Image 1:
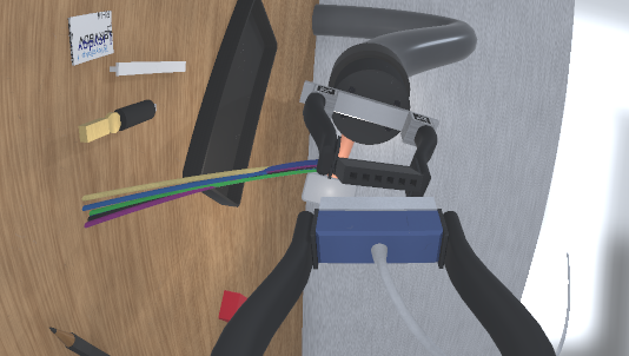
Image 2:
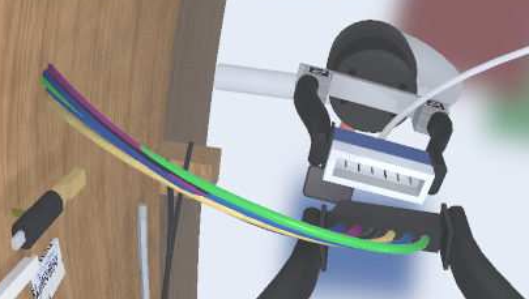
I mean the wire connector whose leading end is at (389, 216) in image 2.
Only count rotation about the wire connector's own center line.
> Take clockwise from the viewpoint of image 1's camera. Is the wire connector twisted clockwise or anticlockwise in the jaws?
Anticlockwise
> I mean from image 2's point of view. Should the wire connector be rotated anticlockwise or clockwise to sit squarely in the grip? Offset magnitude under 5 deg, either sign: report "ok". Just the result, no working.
Anticlockwise
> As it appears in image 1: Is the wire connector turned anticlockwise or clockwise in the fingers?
Anticlockwise
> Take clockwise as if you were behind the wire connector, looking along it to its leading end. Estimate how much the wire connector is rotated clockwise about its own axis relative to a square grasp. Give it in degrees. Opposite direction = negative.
+6
